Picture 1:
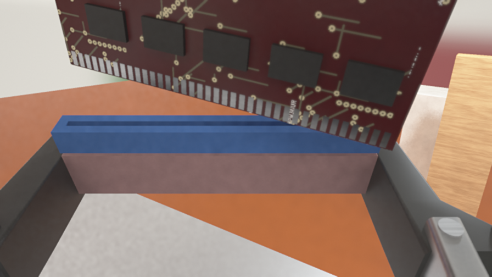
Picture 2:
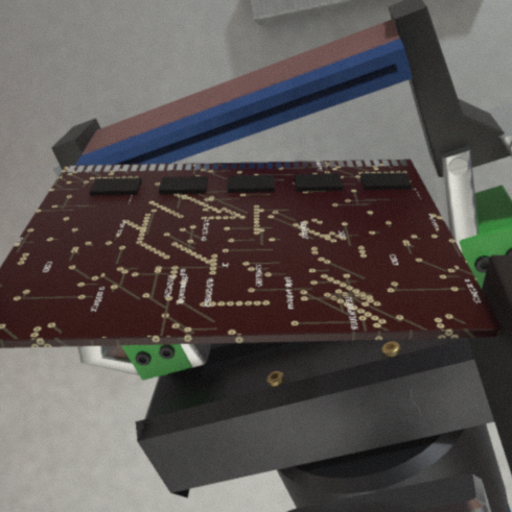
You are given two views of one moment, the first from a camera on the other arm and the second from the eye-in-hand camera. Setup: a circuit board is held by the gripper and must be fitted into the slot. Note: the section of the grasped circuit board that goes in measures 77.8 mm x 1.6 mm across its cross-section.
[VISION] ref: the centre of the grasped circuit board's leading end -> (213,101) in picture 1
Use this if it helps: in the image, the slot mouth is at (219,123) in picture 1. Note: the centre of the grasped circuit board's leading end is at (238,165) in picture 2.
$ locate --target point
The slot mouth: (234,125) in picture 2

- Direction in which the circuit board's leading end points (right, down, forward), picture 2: [-0.02, -0.51, 0.86]
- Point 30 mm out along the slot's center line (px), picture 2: (222,186)
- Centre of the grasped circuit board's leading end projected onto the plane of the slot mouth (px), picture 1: (216,136)

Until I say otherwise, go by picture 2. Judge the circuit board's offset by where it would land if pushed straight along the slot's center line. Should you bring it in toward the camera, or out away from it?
In toward the camera

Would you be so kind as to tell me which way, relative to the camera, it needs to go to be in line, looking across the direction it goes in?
Toward the camera
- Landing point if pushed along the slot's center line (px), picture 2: (242,145)
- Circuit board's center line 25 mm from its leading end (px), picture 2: (236,214)
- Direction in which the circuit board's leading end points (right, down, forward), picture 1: [-0.08, 0.79, 0.60]

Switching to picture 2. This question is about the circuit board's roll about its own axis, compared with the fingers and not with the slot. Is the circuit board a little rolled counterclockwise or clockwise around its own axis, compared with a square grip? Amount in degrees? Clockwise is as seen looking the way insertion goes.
2 degrees counterclockwise

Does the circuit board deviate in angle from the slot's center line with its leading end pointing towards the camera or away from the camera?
Away
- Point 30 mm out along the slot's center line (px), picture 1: (211,4)
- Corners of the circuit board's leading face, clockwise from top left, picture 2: (73,165), (403,158), (402,165), (74,171)
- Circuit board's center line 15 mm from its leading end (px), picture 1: (215,36)

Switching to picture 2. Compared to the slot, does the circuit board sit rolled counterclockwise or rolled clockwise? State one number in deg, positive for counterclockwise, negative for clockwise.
-21

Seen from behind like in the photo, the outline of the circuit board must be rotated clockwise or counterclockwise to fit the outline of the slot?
counterclockwise

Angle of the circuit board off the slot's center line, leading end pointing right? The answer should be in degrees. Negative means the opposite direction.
-2

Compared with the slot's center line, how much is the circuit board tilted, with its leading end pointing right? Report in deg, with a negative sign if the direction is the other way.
-2
